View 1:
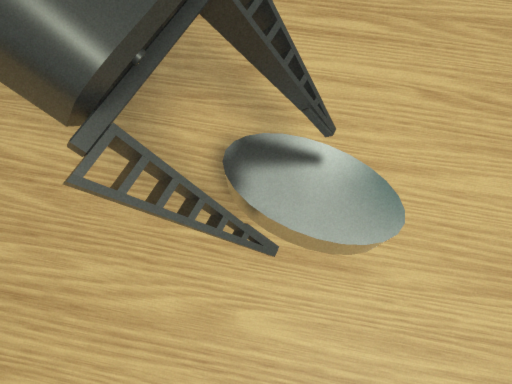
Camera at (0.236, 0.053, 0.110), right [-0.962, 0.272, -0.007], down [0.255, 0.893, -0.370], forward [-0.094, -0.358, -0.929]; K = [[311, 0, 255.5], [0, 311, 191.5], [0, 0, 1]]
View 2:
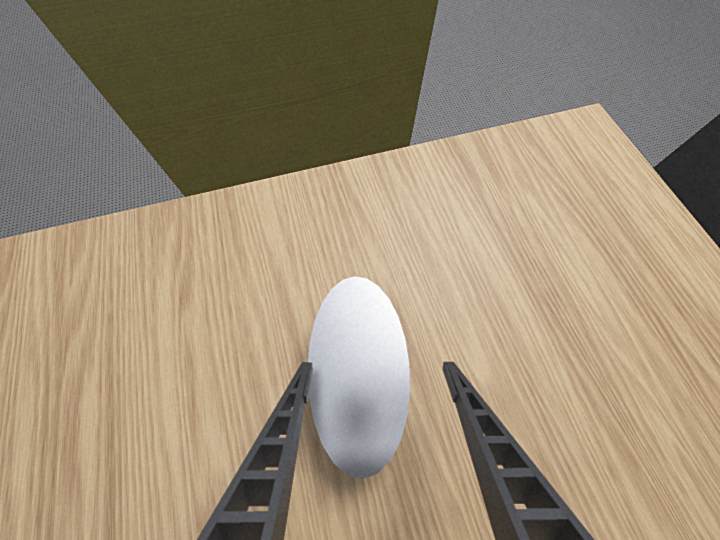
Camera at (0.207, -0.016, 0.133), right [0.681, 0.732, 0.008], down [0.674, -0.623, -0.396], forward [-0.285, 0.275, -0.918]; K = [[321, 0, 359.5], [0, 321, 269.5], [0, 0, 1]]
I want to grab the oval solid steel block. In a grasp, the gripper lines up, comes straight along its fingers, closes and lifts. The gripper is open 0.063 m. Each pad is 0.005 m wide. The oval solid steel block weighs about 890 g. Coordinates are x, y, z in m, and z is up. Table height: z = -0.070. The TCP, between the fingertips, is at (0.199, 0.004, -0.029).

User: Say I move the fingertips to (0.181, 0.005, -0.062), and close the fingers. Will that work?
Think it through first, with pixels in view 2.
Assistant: Open fingertips: (301, 348) and (407, 348)
Their height above the table: 0.008 m
Way in: clear.
The fingers overlap it by 0.033 m from their tips.
Width at the pads: 0.053 m
Once gripped, the pads press on it head-on.
Weight: about 890 g
Center of mass: (358, 368)
The pads can hold that.
Answer: Yes

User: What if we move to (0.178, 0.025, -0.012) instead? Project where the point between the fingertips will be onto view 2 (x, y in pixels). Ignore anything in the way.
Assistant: (379, 295)

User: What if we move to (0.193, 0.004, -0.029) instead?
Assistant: (369, 356)

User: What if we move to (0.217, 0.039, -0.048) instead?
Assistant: (443, 350)

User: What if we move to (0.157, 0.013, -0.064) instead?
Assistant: (337, 311)

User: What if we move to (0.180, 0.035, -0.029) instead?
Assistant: (395, 296)

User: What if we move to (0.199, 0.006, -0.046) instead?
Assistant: (379, 366)

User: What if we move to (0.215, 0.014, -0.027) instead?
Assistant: (416, 374)
